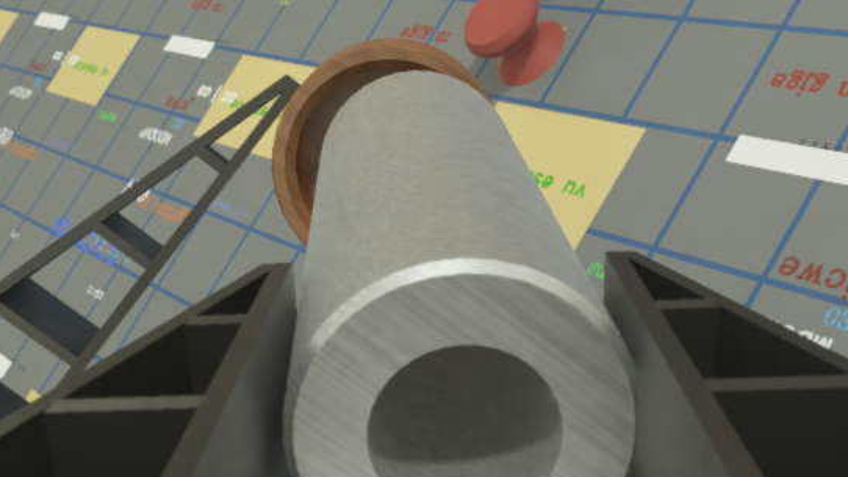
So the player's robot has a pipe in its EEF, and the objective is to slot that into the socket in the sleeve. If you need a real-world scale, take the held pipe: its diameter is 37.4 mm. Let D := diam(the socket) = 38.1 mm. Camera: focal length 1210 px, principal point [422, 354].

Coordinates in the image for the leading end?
[417, 168]
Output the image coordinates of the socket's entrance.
[390, 167]
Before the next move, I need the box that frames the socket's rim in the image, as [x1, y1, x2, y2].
[294, 69, 486, 260]
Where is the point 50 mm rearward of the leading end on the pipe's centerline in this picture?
[430, 243]
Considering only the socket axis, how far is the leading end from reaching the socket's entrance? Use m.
Unclear from nearly end-on: about 0.0000 to 0.0110 m. A look from the side would settle it.
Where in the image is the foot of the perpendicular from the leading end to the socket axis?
[390, 174]
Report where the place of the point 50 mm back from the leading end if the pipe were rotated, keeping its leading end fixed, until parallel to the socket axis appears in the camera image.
[420, 222]
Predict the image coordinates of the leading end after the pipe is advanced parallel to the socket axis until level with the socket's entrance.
[416, 162]
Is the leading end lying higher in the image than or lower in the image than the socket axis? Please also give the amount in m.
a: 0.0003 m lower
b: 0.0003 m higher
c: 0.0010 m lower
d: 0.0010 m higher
d
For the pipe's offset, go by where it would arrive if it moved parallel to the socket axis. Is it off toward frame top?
Yes
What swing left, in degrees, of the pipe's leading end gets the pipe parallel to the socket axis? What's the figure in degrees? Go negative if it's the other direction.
-2
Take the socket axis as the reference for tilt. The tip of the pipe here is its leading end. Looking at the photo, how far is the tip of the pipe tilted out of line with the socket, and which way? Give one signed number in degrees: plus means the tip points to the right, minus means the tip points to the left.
-2°
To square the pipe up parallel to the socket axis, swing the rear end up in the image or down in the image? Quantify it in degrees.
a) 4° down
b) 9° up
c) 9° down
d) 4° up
d
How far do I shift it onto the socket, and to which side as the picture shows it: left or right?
5.2 mm to the left
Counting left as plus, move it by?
5.2 mm
